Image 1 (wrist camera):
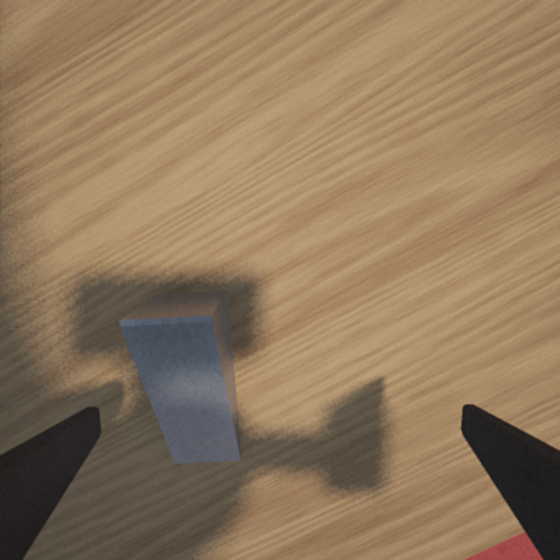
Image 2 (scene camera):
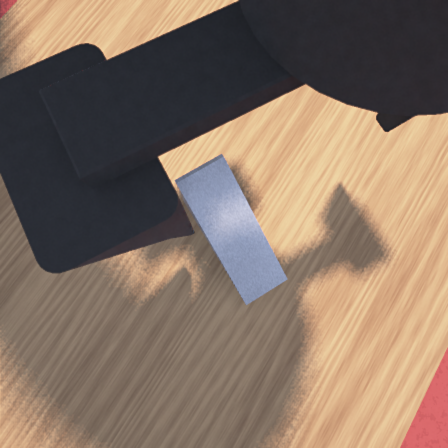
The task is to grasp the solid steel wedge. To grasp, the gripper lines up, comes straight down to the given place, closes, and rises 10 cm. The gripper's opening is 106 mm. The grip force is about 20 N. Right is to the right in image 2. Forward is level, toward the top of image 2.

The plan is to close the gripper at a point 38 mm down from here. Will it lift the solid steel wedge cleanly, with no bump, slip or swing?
Yes.
